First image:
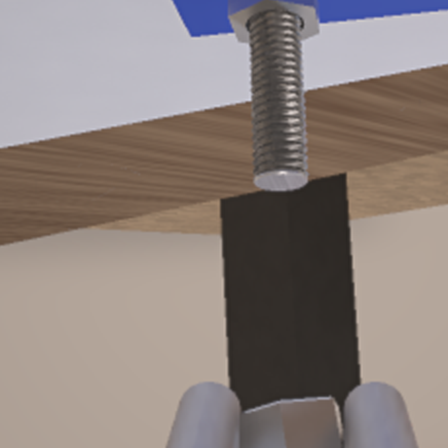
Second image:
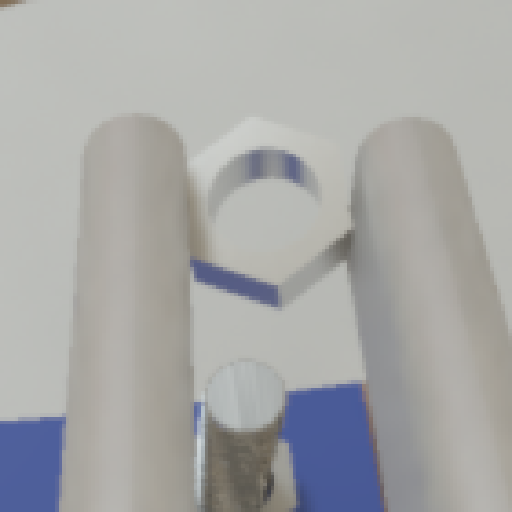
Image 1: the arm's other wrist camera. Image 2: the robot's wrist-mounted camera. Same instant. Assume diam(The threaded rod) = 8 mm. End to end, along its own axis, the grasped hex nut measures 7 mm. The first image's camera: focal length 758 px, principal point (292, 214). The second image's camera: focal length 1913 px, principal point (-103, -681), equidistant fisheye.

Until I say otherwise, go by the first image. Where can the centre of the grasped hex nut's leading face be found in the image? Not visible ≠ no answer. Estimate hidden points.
(288, 409)
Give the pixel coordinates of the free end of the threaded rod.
(280, 182)
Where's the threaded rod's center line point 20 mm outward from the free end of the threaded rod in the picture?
(286, 324)
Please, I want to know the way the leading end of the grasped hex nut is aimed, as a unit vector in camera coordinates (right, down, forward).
[-0.15, -0.90, 0.41]
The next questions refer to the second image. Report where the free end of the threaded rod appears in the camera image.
(245, 395)
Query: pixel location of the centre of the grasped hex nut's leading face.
(268, 227)
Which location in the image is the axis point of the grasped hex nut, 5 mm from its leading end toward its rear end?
(265, 207)
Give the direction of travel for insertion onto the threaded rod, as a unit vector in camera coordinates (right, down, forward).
[0.09, 0.81, 0.58]
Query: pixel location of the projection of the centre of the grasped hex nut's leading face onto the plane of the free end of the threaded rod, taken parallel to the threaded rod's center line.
(247, 371)
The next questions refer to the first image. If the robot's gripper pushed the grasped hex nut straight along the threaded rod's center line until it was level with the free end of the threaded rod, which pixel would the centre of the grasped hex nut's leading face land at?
(280, 188)
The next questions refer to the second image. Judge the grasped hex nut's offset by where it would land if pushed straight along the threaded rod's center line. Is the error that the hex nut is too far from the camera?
Yes
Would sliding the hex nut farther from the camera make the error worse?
Yes
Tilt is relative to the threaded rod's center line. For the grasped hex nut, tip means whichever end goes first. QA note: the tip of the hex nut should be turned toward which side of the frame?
Left
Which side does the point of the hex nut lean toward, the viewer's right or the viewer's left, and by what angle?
The viewer's right, 6°
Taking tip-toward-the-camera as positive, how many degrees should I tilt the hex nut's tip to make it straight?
8 degrees
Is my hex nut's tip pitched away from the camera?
Yes.
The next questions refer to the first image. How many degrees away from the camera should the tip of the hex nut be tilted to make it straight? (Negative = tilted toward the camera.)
-8°
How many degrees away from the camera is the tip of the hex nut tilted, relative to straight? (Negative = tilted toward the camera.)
8°
